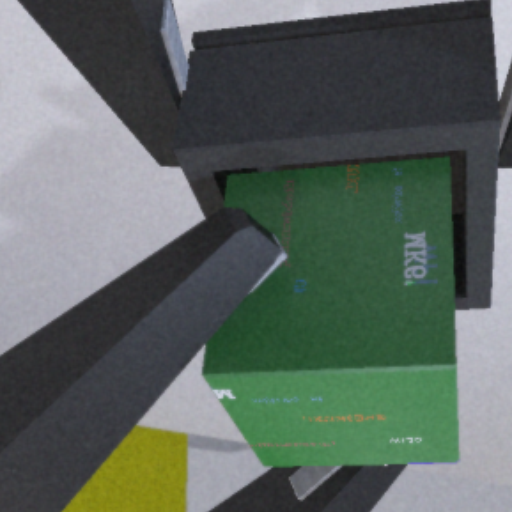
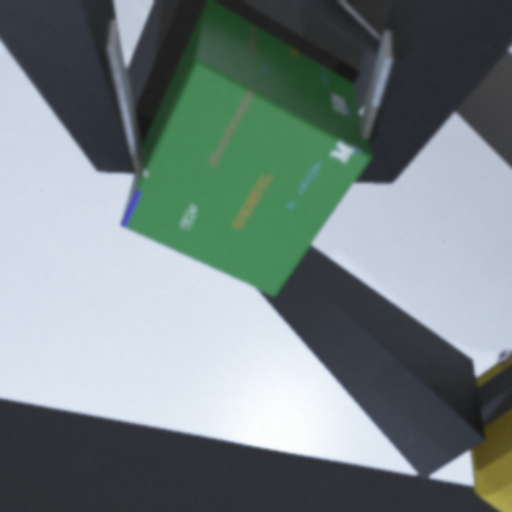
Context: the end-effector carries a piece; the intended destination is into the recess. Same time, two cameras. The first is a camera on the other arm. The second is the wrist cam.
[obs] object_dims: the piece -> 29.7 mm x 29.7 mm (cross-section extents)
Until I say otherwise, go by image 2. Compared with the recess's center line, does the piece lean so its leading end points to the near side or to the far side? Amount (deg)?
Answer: 0°
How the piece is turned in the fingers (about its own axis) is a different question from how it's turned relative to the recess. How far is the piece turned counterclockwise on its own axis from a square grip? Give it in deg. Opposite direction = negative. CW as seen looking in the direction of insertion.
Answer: -26
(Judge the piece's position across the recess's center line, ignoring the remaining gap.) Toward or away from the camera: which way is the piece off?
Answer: Away from the camera
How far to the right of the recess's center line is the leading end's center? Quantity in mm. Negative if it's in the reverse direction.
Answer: +1.6
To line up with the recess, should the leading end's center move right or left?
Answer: left
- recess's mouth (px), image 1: (353, 241)
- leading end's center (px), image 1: (352, 234)
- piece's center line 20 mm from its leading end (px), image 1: (347, 350)
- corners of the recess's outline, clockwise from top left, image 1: (211, 171), (466, 149), (467, 297), (270, 308)
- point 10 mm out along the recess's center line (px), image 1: (351, 296)
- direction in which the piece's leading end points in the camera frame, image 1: [0.04, -0.90, 0.43]
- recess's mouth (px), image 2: (235, 109)
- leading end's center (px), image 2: (243, 115)
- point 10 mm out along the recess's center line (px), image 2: (233, 131)
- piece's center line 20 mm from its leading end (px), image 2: (241, 162)
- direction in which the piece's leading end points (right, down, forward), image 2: [0.02, -0.69, 0.72]
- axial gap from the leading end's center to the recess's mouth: 0.2 mm
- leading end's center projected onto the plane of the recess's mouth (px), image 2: (243, 114)
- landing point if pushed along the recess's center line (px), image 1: (352, 233)
